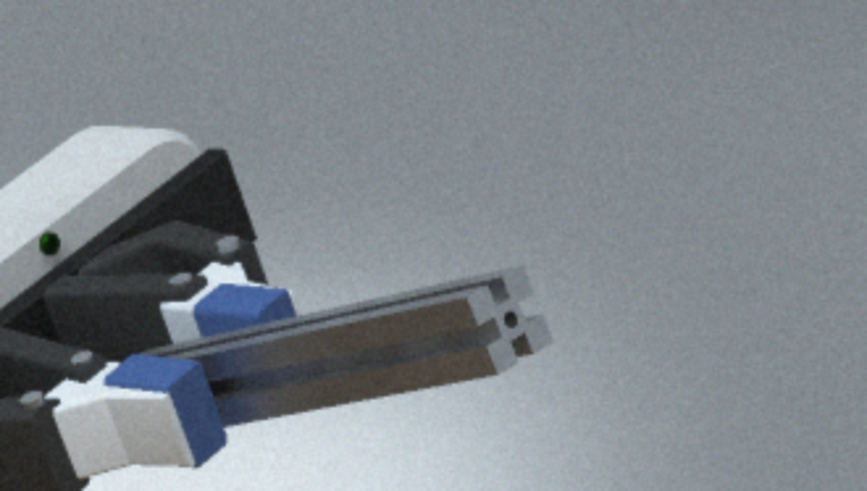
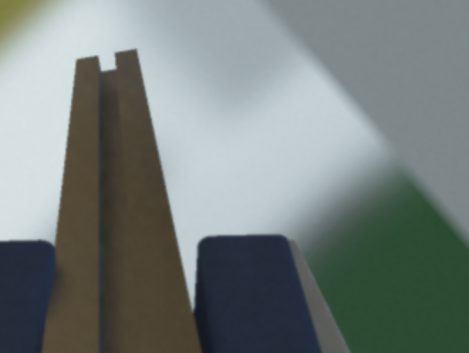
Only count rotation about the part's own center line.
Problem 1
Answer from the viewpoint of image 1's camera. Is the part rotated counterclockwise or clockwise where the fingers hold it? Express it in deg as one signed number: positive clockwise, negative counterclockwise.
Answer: 8

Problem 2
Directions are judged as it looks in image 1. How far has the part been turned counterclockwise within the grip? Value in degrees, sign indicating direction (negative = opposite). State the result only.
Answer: -8

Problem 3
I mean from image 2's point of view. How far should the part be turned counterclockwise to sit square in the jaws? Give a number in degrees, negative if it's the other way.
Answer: -8

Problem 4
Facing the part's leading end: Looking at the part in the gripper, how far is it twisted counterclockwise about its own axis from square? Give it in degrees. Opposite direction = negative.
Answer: -8
